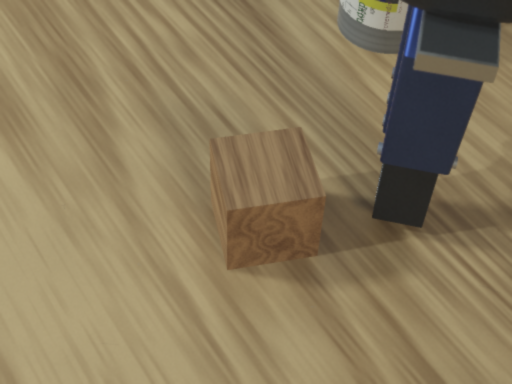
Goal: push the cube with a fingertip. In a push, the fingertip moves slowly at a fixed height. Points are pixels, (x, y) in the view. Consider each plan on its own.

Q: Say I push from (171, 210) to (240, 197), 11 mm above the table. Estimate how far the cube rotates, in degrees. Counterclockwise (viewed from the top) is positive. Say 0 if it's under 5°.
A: -26

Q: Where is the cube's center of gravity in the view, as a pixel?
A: (264, 198)

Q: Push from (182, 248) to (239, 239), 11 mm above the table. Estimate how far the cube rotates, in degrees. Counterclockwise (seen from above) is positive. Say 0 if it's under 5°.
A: 20

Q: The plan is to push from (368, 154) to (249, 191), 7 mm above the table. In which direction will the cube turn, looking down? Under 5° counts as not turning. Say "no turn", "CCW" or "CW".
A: CCW

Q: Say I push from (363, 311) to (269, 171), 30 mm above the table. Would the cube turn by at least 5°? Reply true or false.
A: true

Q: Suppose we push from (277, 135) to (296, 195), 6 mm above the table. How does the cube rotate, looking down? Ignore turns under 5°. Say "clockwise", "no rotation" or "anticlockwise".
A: clockwise

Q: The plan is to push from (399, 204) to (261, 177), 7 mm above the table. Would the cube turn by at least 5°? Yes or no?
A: Yes
